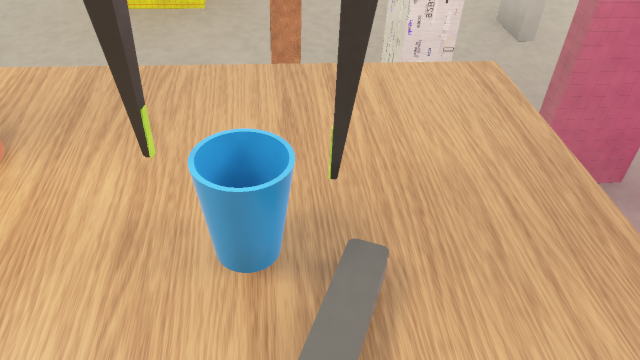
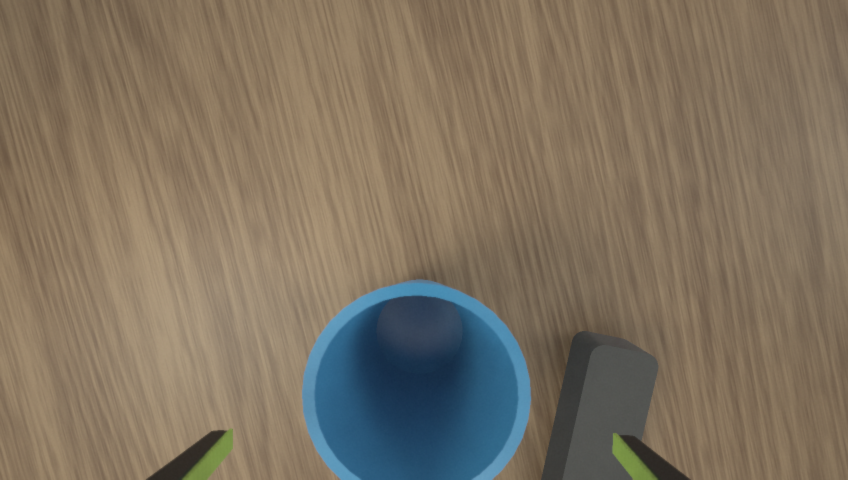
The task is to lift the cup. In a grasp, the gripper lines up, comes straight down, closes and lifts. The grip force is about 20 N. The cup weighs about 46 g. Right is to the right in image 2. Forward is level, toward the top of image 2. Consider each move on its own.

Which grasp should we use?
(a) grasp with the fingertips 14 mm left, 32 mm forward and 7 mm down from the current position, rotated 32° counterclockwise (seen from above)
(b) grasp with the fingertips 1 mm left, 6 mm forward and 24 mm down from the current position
(b)
